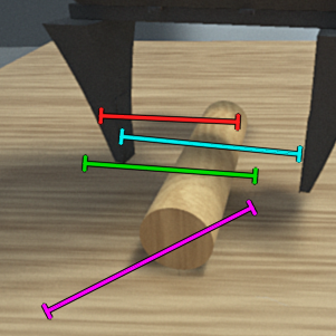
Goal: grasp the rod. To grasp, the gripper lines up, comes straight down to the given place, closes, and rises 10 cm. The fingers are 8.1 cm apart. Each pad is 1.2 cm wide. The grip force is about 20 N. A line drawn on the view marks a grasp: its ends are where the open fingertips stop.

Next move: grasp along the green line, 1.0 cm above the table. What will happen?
It's held firmly, and lifts cleanly.
